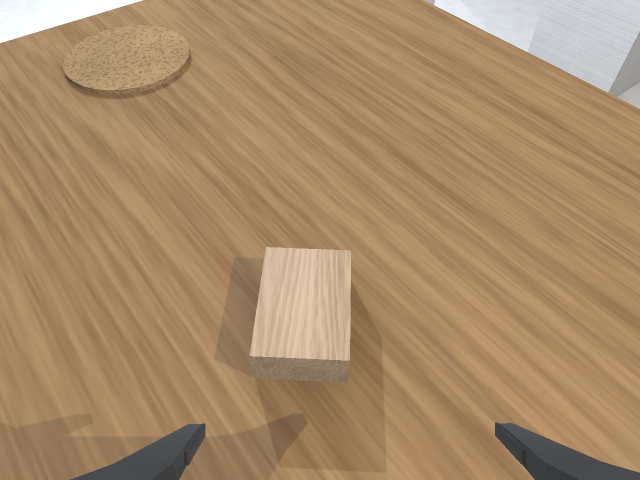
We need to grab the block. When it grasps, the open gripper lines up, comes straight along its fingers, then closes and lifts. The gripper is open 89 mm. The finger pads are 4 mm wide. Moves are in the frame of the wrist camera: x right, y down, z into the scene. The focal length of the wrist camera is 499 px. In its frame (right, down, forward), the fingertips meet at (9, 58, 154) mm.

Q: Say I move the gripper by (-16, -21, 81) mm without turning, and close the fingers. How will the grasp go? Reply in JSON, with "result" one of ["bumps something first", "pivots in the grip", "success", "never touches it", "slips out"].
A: {"result": "never touches it"}
